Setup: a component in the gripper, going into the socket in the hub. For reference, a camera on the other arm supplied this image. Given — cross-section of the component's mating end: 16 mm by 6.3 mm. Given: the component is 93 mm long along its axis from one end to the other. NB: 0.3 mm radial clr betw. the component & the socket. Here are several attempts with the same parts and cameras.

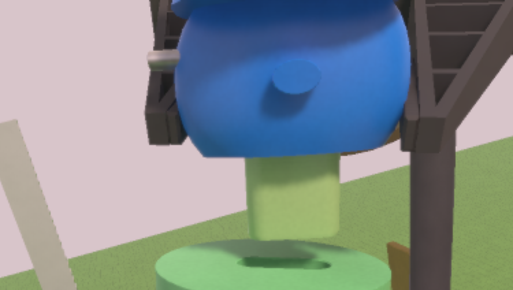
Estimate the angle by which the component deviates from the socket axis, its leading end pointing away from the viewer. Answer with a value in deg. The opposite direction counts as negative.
1

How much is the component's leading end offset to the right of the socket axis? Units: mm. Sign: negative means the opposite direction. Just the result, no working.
1.4

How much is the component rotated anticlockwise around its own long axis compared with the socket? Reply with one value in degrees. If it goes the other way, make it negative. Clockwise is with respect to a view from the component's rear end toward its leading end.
3

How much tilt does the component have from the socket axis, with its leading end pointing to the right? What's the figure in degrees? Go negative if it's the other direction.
4
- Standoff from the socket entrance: 4.7 mm

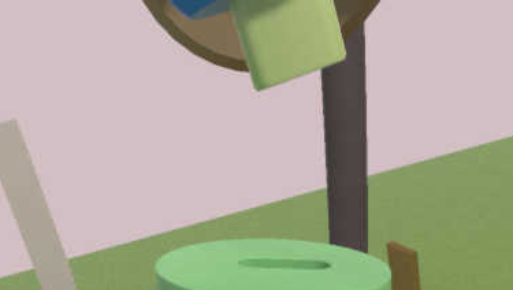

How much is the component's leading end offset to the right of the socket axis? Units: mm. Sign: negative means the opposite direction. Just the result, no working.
1.2

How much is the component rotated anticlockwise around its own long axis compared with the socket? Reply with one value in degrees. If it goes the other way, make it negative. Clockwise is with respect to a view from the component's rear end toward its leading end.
0

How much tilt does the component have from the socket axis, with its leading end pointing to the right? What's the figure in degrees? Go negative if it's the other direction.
20
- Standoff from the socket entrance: 30.6 mm

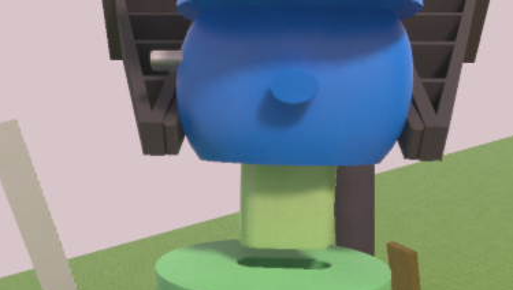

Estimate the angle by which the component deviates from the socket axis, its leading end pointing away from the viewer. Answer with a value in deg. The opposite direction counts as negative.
0

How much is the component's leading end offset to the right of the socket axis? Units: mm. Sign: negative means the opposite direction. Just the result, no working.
0.0

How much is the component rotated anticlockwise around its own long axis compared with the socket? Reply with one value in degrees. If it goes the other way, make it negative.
0

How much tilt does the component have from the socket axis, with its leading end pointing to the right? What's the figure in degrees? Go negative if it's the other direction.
0
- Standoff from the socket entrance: 3.2 mm

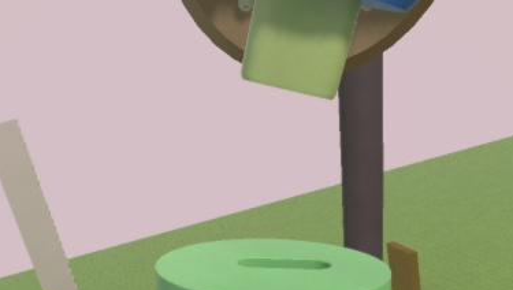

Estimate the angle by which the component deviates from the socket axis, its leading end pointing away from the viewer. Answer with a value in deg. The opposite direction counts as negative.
4

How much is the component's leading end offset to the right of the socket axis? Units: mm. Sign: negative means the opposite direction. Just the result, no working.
-0.8

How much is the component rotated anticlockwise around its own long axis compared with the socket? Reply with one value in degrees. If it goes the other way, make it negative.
0

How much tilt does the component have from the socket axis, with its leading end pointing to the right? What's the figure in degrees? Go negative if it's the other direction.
-12
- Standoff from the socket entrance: 28.4 mm

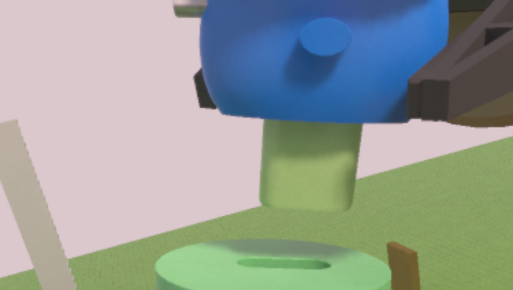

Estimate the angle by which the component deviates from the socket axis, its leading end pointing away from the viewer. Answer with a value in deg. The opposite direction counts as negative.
4

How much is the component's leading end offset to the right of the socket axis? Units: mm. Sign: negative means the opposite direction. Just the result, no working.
3.1

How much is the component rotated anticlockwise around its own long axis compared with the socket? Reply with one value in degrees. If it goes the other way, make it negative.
0

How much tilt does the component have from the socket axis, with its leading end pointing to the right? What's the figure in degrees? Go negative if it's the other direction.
-2
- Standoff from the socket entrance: 10.0 mm

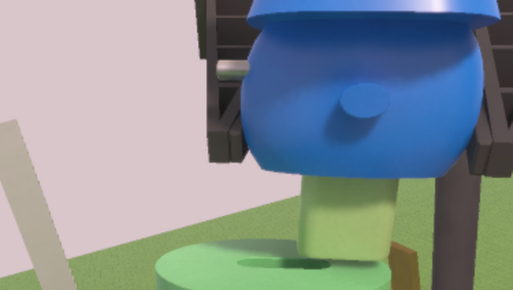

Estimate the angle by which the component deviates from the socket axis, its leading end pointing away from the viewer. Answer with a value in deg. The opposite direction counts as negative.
1

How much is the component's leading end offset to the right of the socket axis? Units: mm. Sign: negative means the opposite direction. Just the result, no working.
10.1

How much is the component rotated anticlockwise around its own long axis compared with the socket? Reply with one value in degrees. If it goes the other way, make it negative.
-2

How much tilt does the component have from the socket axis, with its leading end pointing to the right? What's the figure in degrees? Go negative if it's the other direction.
-1
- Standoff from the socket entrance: 1.7 mm

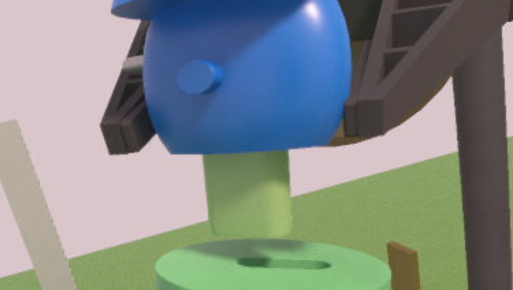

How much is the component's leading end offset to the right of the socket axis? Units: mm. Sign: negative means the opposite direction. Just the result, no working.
-6.1

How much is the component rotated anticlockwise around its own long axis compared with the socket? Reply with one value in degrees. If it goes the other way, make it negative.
-30

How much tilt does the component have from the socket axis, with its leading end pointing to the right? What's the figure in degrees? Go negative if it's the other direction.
6
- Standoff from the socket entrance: 5.1 mm

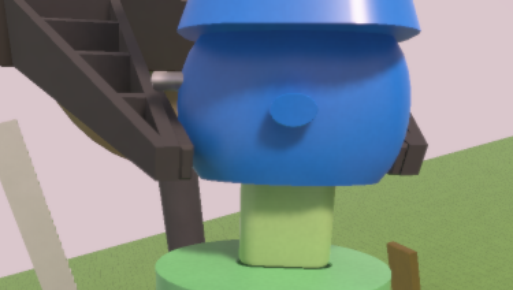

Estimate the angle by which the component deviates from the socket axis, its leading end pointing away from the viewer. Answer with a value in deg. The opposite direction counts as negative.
0

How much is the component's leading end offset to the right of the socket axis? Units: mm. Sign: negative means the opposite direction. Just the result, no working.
0.0

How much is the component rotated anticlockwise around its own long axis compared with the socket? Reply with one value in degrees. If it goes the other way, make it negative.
0

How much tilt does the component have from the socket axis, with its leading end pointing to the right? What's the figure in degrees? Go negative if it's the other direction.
0
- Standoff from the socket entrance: 0.2 mm
